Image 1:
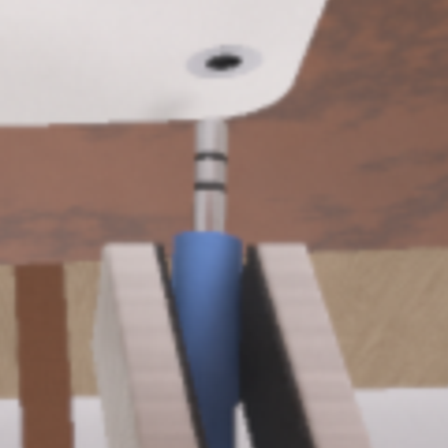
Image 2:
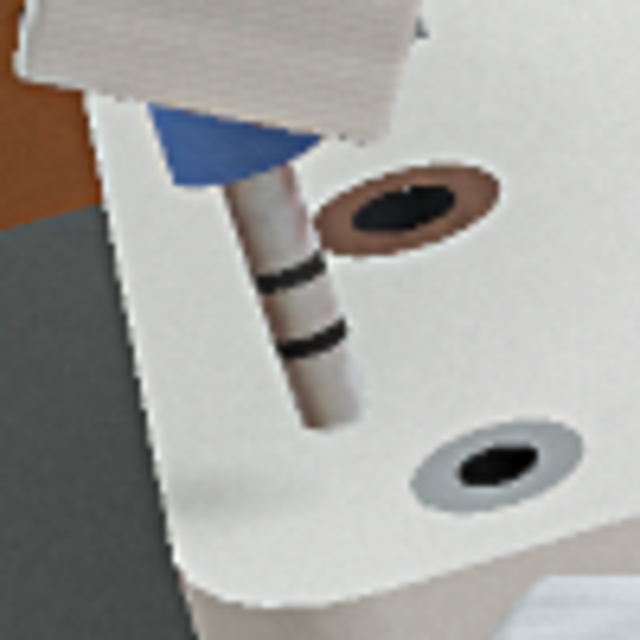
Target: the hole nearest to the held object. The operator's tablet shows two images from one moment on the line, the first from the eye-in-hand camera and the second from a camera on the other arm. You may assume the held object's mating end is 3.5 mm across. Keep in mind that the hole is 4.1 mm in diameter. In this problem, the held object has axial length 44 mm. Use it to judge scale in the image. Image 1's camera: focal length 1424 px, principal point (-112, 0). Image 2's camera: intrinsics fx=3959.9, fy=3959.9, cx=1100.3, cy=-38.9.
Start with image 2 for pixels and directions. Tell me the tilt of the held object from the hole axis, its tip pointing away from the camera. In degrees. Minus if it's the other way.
-8
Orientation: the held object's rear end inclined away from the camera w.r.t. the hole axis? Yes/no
yes
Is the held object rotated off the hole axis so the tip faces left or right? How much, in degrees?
3° right
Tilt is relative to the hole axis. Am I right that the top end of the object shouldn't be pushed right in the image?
No
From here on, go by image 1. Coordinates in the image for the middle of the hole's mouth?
(223, 62)
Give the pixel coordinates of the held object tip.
(212, 121)
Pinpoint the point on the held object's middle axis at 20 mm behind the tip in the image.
(205, 294)
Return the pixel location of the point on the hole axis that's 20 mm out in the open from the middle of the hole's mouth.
(245, 234)
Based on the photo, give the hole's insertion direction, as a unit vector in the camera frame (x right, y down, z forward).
[0.00, -0.88, 0.48]
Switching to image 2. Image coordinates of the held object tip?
(339, 422)
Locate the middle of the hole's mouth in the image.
(497, 466)
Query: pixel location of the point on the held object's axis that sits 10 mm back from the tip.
(275, 233)
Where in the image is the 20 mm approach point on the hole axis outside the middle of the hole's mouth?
(403, 98)
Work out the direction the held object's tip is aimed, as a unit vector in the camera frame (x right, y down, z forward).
[0.25, 0.93, 0.28]
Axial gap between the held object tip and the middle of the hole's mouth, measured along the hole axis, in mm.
4.2 mm
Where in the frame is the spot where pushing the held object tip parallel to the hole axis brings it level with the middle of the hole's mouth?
(360, 497)
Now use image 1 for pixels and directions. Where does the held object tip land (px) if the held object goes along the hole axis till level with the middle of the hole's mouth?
(208, 87)
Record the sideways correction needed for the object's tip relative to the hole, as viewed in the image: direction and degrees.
Left, 8°
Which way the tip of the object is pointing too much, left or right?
It points too much to the right.
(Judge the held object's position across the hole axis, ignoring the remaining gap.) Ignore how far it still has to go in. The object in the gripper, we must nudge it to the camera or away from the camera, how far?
To the camera, 6.4 mm.
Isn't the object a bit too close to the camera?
No
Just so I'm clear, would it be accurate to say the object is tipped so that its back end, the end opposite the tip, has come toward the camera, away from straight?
No
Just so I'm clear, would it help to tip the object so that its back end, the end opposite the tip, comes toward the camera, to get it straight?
Yes
